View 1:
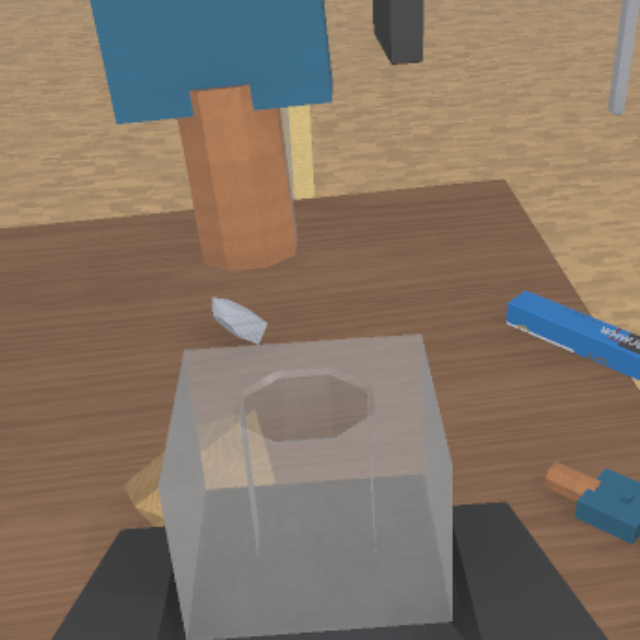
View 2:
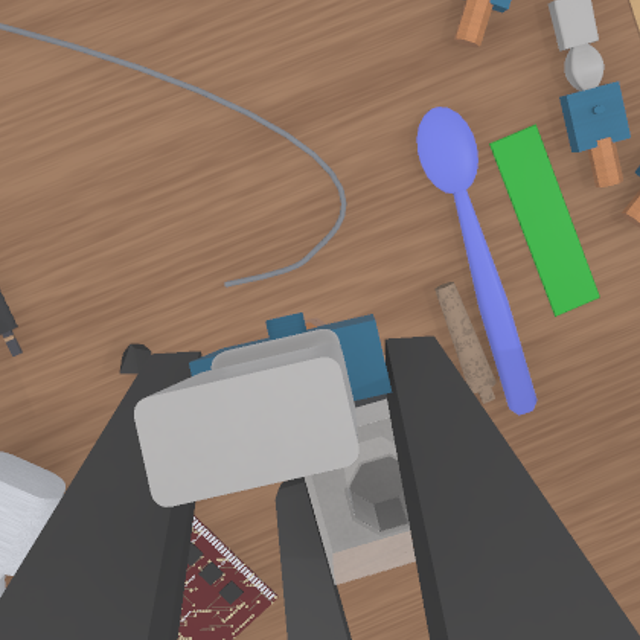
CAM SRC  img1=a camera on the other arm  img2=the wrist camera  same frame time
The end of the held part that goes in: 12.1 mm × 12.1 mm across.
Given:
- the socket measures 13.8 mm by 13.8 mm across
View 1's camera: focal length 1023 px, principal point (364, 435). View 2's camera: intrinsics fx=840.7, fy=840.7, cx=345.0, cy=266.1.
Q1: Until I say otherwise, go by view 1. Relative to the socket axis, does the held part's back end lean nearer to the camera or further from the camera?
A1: further
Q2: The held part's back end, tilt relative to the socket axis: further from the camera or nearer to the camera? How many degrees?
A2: further, 3.0°
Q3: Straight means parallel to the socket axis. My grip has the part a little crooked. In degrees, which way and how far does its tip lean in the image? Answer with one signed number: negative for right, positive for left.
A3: -2.7°
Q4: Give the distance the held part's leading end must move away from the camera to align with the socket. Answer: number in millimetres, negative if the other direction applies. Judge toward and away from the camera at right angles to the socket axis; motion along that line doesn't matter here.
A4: -32
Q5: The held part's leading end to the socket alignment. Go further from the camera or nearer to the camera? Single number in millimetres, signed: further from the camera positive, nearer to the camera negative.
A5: -32
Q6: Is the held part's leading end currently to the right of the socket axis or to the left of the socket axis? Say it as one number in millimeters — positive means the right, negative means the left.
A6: -4
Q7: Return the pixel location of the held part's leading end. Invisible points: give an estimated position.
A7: (251, 253)
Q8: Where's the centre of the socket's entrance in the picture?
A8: (304, 402)
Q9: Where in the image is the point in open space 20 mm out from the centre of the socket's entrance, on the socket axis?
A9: (288, 227)
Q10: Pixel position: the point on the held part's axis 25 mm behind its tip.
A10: (220, 55)
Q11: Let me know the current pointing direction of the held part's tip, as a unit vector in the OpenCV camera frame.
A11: [0.10, 0.86, 0.50]
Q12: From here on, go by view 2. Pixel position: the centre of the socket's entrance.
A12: (385, 494)
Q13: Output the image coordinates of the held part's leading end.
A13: (310, 351)
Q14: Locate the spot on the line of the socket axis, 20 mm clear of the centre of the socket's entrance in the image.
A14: (395, 527)
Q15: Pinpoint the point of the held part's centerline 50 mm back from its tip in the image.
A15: (287, 380)
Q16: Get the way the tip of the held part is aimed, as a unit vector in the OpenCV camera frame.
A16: [0.02, 0.03, 1.00]
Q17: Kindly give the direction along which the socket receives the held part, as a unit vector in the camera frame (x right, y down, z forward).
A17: [-0.04, -0.01, 1.00]
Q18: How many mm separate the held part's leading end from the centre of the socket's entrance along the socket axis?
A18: 5 mm
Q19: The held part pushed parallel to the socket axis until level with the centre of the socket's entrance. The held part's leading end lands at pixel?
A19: (310, 348)
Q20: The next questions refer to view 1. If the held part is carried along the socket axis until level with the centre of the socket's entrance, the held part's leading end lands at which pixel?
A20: (255, 286)
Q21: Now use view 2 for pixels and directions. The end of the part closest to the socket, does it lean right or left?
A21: It leans right.
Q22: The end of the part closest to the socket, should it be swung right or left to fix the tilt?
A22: It should be swung left.
